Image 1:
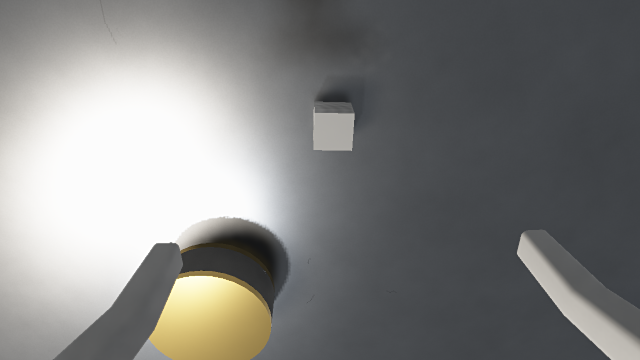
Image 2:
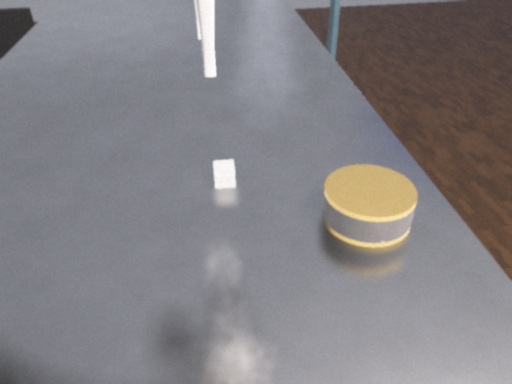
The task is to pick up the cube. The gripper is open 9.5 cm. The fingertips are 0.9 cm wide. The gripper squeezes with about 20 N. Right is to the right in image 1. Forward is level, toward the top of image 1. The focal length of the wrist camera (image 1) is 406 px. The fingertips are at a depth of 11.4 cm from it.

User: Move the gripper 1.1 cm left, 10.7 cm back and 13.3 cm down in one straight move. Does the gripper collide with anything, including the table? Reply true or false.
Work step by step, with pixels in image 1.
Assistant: Path of the gripper's tip: (351, 249) to (311, 260)
Height above the table: 14.3 cm to 1.1 cm
After 15.5 cm, a finger hits the can at (227, 280).
Answer: true

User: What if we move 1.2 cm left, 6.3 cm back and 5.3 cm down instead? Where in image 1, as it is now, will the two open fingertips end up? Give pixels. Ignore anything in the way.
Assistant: (207, 294) and (410, 287)

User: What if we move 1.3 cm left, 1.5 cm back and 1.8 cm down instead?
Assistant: (164, 259) and (447, 249)

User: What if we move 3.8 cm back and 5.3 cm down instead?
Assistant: (228, 250) and (443, 242)

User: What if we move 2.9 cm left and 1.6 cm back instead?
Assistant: (90, 302) and (411, 290)

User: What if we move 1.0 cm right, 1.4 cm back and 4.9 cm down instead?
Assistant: (246, 208) and (479, 201)
